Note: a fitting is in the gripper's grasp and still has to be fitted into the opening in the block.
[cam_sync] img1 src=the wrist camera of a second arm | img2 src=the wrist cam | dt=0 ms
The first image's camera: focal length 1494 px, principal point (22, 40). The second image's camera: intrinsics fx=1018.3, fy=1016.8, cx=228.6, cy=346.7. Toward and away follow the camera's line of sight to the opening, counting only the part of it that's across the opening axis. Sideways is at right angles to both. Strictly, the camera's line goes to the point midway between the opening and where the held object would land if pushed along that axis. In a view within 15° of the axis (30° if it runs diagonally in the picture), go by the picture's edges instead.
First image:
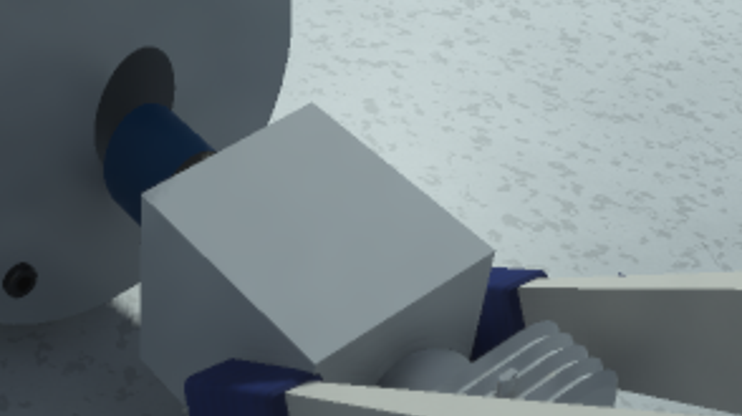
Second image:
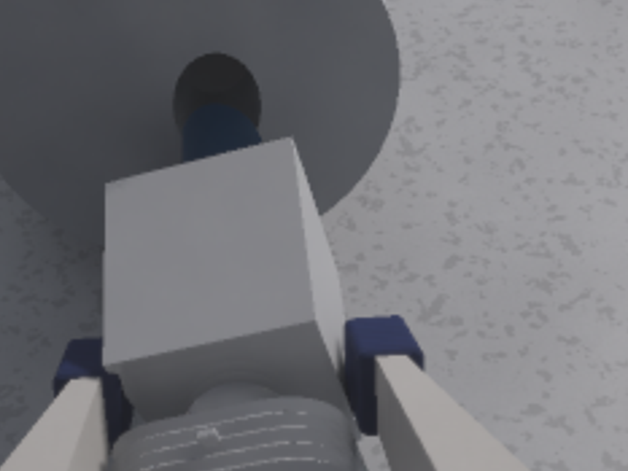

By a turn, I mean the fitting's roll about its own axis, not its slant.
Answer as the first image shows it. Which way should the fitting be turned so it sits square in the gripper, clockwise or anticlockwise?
clockwise

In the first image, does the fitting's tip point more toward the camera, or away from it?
away

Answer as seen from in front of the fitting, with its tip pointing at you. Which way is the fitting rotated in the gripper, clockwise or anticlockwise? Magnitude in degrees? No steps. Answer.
clockwise, 14°
